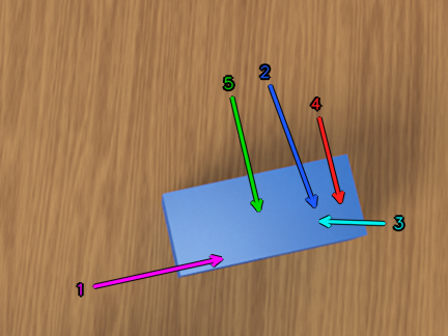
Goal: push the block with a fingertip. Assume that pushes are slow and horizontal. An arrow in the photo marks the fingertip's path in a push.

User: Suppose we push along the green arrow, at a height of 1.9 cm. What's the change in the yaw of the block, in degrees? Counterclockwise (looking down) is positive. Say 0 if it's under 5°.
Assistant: 0
